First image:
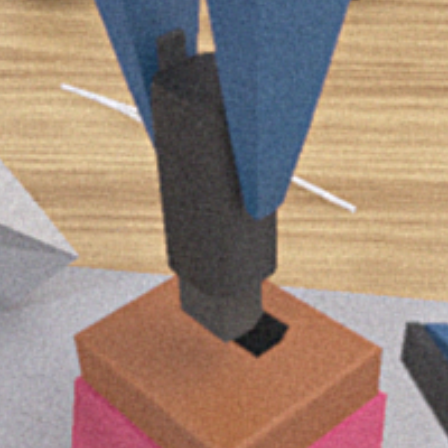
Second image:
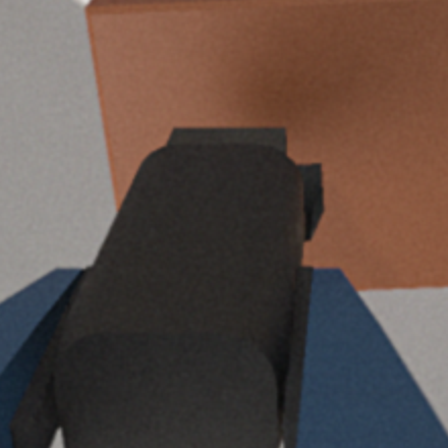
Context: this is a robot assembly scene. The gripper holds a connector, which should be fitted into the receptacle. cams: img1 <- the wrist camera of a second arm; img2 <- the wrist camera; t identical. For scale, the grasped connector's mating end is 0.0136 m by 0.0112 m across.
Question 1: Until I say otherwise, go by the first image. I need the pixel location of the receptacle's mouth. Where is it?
x=253, y=328

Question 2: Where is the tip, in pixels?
x=224, y=314

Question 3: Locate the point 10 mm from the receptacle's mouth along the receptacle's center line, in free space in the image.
x=252, y=292

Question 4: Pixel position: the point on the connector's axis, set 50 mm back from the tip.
x=210, y=79

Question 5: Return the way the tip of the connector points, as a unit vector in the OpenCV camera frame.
[0.13, 0.77, 0.62]

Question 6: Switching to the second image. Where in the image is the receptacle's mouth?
x=272, y=204

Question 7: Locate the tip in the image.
x=232, y=169

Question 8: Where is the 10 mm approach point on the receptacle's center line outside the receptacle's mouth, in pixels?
x=267, y=236

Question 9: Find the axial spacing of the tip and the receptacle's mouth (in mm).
12.6 mm

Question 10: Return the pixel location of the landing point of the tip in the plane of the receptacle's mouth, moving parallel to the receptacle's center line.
x=241, y=133

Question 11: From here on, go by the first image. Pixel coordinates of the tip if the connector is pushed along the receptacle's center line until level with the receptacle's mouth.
x=227, y=360

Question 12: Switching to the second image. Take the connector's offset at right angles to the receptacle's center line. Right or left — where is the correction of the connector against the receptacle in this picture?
Right

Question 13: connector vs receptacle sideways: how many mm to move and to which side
6.1 mm, right

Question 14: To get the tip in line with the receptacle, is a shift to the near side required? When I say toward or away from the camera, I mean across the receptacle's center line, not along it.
No

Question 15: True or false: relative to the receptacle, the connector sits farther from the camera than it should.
False

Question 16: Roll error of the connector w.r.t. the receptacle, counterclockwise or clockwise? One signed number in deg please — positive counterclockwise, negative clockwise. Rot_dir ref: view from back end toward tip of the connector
-3

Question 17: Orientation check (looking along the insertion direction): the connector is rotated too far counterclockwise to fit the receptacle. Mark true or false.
False

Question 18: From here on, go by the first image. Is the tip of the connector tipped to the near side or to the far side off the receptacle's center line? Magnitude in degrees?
0 degrees
